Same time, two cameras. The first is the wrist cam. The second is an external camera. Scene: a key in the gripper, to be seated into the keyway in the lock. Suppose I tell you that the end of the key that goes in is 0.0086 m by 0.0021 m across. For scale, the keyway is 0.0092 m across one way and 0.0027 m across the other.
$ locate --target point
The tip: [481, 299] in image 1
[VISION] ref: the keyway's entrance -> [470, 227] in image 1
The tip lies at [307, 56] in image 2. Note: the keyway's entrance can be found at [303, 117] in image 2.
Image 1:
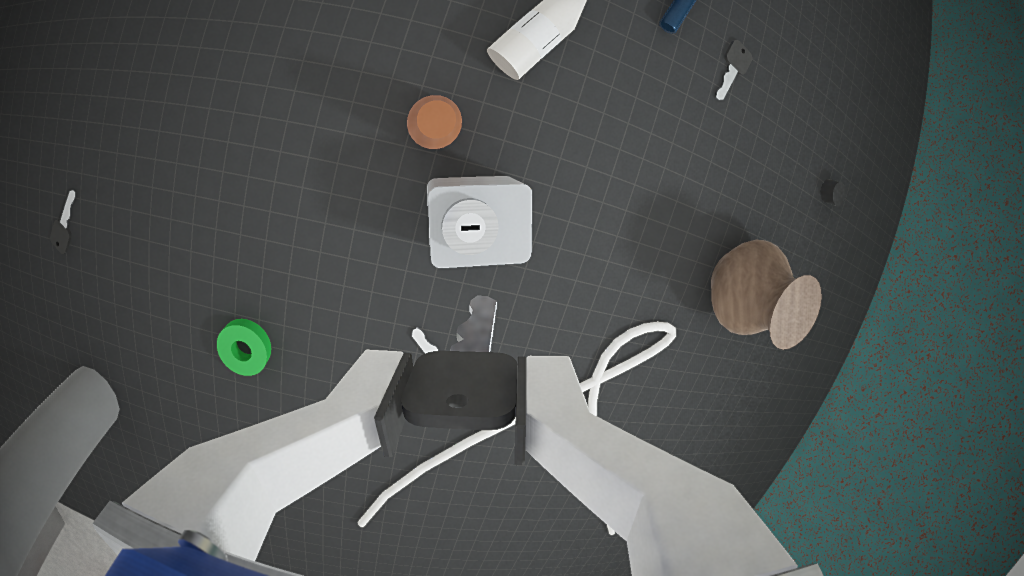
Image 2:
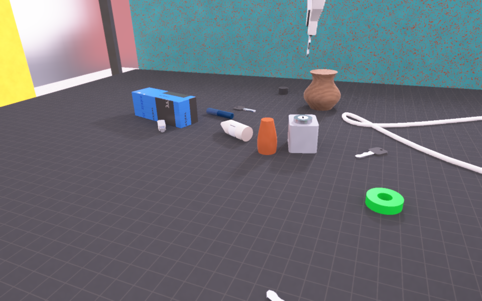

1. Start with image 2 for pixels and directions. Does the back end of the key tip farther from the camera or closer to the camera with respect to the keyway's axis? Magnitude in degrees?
13 degrees closer
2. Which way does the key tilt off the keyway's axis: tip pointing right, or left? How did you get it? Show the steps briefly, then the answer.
Tip at [307, 56]
20 mm back along its center line: [309, 42]
If it were straight, that would be at [308, 41]
The difference has a component of 1.0 px right
At about 0.78 px/mm, that's 1.0 / 0.78 = 1.3 mm
Its back end leans asin(1.3 / 20) = 4° that way, so its tip points left
=> Left
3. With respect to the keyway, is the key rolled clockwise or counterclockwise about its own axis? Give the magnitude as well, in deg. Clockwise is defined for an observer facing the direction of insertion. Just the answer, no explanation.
0 degrees
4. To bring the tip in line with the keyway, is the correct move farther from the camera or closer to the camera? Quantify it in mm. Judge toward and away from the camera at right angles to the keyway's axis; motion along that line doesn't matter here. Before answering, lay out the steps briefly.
Image 2: tip at [307, 56], keyway at [303, 117]
Image 1: tip at [481, 299], keyway at [470, 227]
Let g be the gap along the axis, d the offset away from image 2's camera, and s the offset to the right in image 2
s ≈ 1.5 mm
In image 2 it looks 81.4 mm out along the axis: 0.95 g + 0.32 d = 81.4
In image 1 it looks -6.5 mm across the axis (right is positive): 0.86 d - 0.52 s = -6.5
Solving: g = 87.9 mm, d = -6.7 mm
=> 6.7 mm farther
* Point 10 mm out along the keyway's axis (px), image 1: [472, 232]
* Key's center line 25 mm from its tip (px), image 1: [471, 345]
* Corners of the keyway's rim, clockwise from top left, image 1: [460, 225], [479, 224], [480, 230], [461, 231]
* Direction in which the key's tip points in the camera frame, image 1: [0.03, -0.40, 0.92]
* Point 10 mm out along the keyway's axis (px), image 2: [303, 110]
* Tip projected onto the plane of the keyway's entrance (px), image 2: [303, 119]
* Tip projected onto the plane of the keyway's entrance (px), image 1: [456, 230]
